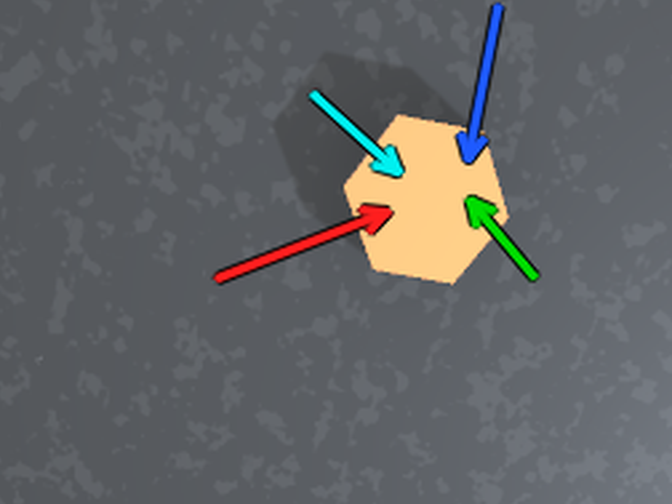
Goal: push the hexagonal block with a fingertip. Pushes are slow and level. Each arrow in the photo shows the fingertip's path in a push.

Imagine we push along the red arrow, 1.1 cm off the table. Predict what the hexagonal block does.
It slides along with almost no turn.
